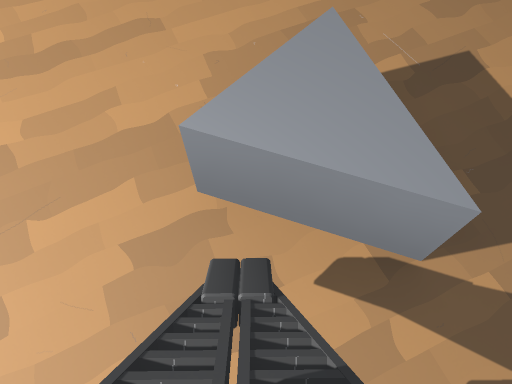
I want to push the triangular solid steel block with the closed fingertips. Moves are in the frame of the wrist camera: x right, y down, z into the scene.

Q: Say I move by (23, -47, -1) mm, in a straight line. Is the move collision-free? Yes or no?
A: No
